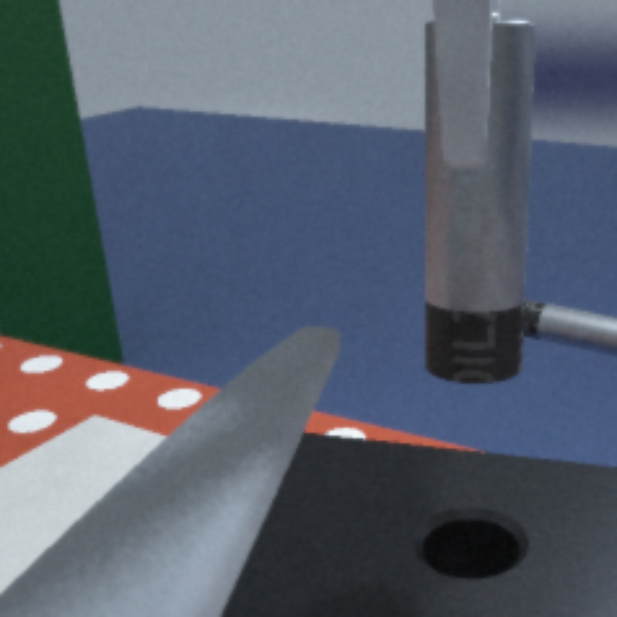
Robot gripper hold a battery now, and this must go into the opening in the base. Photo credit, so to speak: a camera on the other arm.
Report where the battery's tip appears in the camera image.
(473, 367)
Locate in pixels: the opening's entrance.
(470, 541)
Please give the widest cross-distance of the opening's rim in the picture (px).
98 px
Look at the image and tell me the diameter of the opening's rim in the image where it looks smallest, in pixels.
60 px
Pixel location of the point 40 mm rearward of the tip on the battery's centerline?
(477, 181)
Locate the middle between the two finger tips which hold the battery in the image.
(470, 148)
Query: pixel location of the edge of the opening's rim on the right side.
(519, 541)
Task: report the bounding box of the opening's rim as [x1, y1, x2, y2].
[422, 512, 520, 572]
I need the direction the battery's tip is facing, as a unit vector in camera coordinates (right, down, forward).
[-0.01, 0.94, 0.33]
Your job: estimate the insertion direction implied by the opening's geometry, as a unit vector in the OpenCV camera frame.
[0.01, 0.91, 0.42]
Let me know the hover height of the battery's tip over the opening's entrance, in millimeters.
41.4 mm
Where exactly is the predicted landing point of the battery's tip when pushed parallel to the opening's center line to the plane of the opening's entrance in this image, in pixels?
(472, 524)
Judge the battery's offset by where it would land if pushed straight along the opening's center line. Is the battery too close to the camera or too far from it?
Too far
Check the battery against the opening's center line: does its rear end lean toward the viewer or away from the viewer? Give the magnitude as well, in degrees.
Away, 5 degrees
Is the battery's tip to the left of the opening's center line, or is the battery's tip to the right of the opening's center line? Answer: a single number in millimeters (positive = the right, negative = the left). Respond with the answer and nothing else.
0.3
